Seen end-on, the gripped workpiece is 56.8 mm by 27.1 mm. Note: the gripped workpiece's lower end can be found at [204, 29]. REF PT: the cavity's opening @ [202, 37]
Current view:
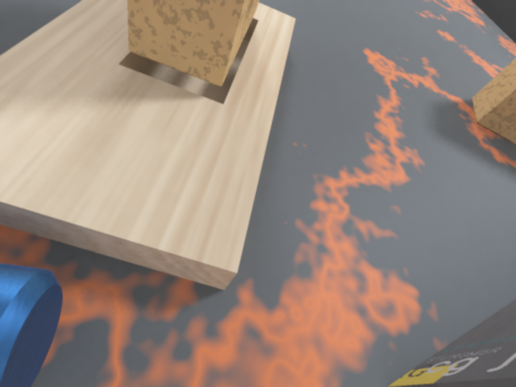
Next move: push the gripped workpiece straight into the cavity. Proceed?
Yes. It's lined up and straight, so slide it straight in.
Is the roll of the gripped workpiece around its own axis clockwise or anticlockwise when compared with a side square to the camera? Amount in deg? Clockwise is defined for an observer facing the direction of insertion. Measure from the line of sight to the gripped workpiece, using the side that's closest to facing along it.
clockwise, 12 degrees
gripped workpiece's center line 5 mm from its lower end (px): [206, 14]
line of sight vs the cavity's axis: 61 degrees
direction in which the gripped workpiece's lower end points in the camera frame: [-0.31, 0.57, 0.76]
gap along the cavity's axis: 0.0031 m
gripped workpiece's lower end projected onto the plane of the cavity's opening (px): [202, 37]
